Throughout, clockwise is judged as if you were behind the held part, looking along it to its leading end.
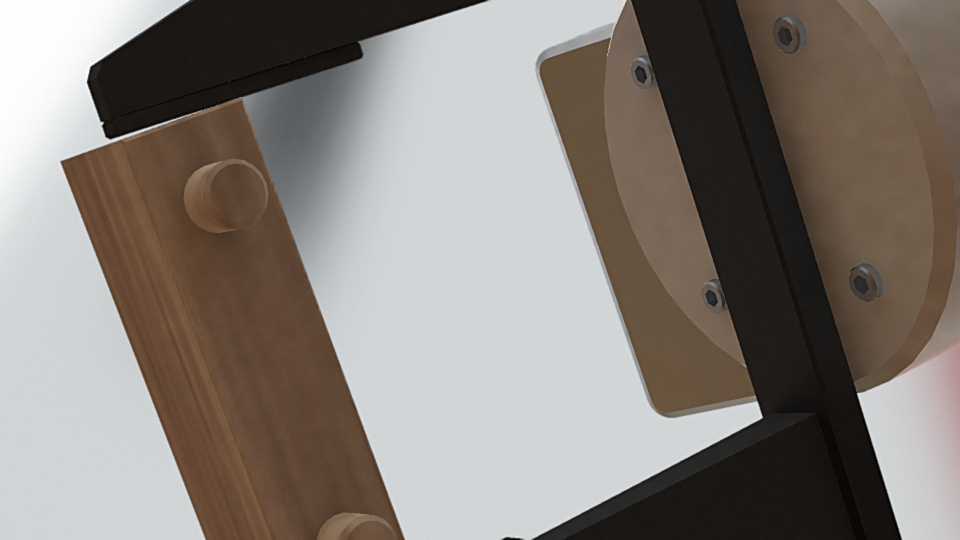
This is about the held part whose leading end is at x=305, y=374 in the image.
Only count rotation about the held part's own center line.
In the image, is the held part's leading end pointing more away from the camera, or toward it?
toward

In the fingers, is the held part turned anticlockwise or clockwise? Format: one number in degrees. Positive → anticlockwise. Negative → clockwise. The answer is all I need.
-2

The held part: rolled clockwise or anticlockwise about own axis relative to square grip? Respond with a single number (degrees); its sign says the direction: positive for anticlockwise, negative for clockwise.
-2
